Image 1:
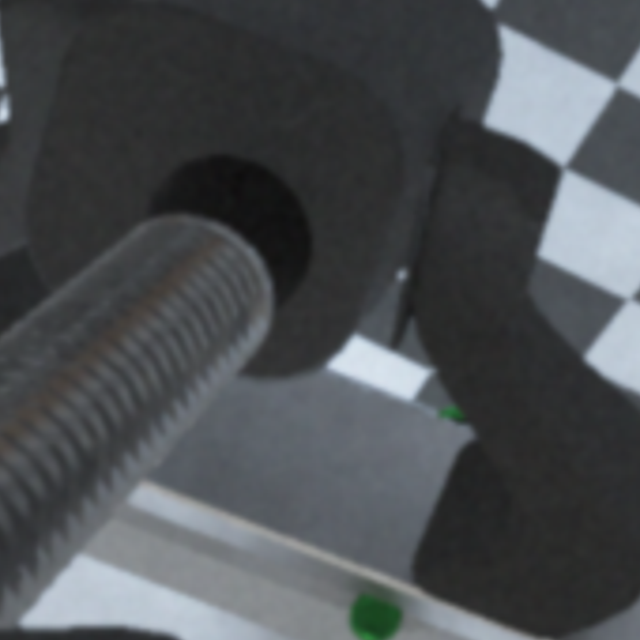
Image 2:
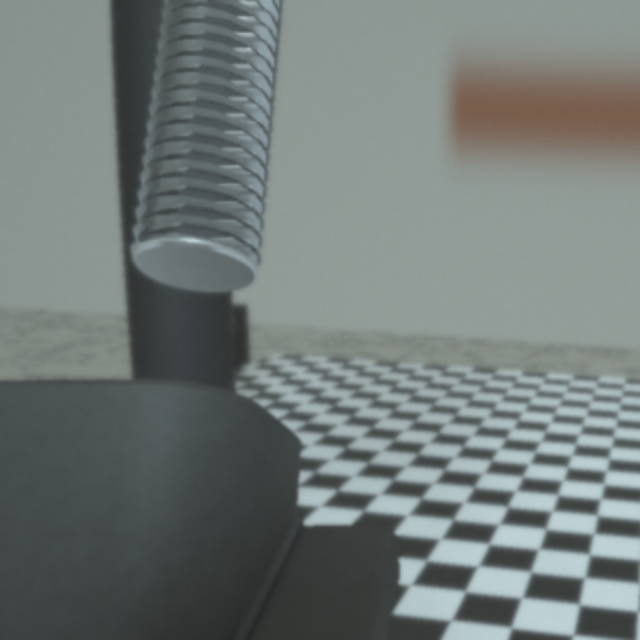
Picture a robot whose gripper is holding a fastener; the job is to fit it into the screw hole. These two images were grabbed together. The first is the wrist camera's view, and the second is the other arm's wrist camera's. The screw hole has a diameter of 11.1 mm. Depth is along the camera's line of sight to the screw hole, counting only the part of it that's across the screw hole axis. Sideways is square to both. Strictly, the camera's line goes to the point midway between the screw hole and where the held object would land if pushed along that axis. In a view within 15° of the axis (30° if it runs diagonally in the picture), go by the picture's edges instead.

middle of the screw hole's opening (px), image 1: (228, 238)
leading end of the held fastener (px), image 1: (193, 293)
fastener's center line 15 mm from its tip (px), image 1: (89, 393)
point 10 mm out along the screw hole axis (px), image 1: (173, 289)
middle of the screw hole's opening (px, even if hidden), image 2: (150, 412)
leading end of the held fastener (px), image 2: (196, 270)
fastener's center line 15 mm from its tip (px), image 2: (213, 111)
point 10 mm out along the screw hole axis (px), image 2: (165, 290)
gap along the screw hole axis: 12.3 mm
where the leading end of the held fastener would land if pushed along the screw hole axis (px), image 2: (180, 416)
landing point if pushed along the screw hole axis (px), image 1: (259, 229)
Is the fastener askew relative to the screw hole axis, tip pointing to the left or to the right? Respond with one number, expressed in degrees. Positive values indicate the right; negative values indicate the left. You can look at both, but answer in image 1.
0
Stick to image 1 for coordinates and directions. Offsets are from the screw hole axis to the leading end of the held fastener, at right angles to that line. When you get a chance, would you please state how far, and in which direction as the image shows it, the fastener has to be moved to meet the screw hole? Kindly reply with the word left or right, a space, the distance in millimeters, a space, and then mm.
left 2.1 mm
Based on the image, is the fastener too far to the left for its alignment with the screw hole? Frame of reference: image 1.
No
